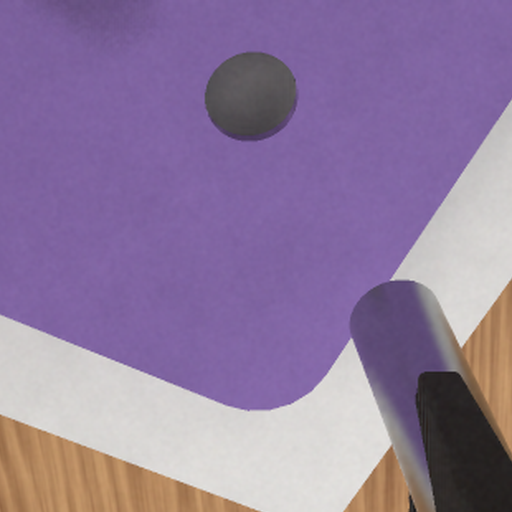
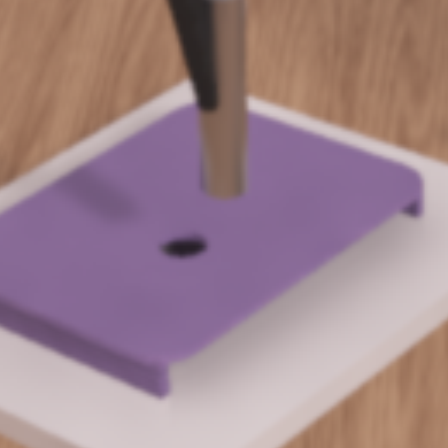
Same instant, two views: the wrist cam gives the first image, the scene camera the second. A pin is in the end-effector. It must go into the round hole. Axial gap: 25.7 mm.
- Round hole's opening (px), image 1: (251, 97)
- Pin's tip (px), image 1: (395, 319)
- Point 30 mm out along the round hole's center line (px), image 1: (285, 204)
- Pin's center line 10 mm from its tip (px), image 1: (416, 368)
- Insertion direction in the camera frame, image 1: [-0.12, -0.56, 0.82]
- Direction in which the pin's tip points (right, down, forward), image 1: [-0.15, -0.59, 0.79]
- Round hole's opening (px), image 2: (182, 244)
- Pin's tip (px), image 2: (224, 186)
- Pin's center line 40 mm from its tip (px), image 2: (221, 25)
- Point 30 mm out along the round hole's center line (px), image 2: (177, 128)
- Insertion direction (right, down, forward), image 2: [0.05, 0.96, 0.28]
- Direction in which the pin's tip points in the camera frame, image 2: [0.03, 0.95, 0.32]
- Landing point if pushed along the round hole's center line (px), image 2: (228, 288)
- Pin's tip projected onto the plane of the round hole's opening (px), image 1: (355, 220)
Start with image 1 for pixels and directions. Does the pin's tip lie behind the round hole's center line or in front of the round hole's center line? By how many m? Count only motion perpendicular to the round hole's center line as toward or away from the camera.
Behind, 0.0212 m
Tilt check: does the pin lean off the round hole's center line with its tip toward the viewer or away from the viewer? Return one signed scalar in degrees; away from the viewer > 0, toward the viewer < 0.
-3
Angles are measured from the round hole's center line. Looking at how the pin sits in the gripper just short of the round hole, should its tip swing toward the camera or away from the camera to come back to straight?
Its tip should swing 3° away from the camera.
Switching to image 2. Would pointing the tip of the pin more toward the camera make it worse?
No
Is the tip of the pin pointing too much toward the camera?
No
